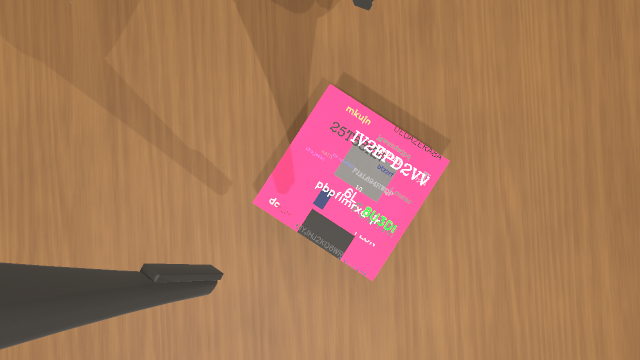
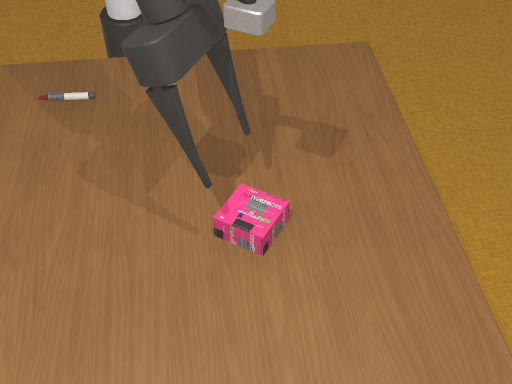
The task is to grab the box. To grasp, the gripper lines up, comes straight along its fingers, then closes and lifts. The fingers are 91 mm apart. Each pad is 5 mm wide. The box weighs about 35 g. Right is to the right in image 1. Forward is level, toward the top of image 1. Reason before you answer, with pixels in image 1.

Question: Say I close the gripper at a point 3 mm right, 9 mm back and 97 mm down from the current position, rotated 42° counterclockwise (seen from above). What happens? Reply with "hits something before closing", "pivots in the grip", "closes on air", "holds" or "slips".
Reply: Open fingertips: [290, 93] and [328, 262]
Their height above the table: 6 mm
Way in: clear.
The fingers overlap it by 29 mm from their tips.
They meet a corner or a slope.
That's too steep for friction to hold.
Answer: slips
